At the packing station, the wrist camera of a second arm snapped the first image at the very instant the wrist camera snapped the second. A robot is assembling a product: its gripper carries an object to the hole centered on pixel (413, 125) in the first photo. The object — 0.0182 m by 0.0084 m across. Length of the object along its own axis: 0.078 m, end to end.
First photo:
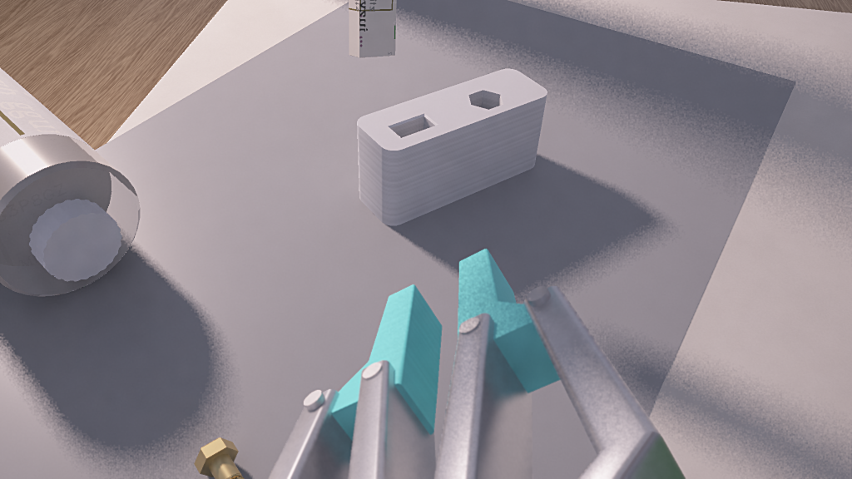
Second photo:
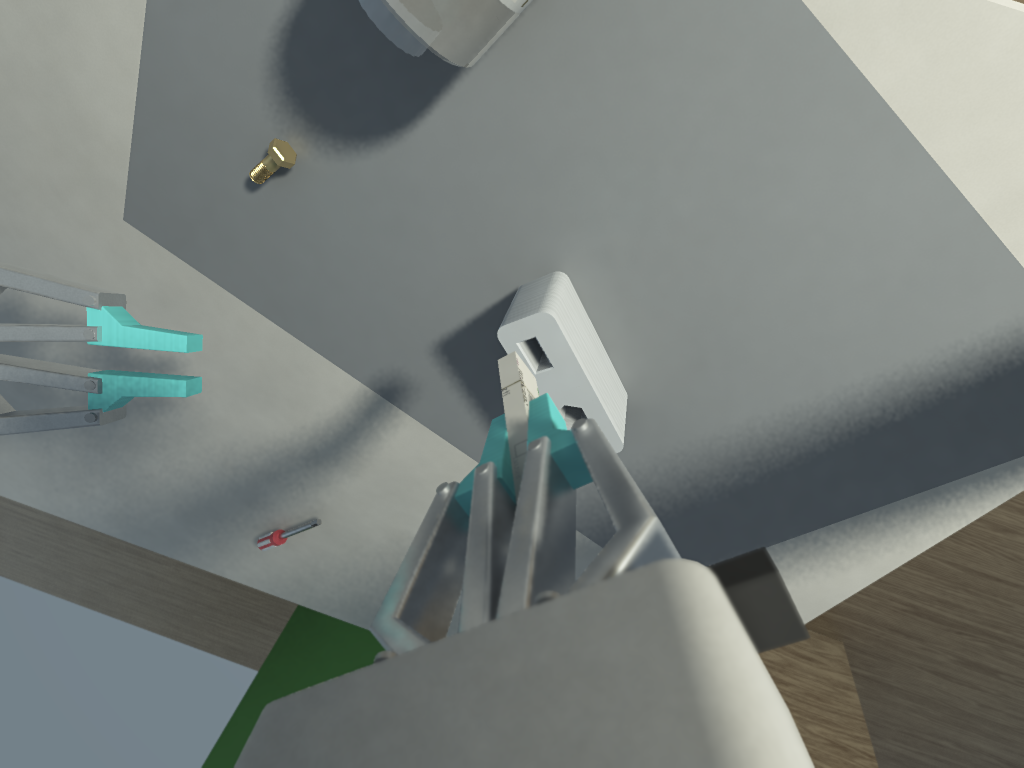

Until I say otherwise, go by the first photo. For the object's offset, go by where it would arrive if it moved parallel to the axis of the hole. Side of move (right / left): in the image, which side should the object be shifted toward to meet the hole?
Right

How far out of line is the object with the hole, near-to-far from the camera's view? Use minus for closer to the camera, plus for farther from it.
-2.4 mm

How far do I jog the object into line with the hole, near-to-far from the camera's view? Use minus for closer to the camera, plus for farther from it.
+2.4 mm

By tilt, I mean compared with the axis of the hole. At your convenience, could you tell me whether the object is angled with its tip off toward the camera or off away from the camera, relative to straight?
Toward
